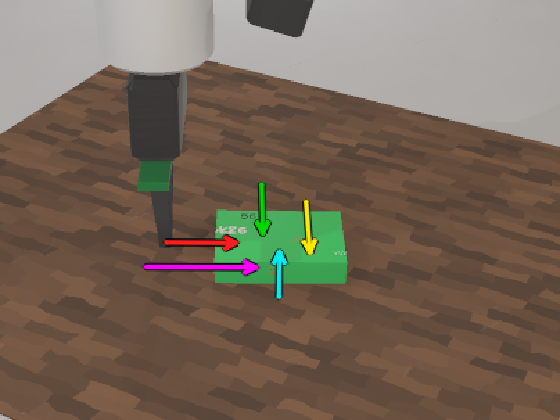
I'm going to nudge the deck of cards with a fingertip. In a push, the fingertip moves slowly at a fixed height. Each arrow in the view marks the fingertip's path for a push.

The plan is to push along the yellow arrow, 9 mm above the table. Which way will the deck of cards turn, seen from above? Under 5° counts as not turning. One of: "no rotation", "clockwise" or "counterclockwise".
clockwise
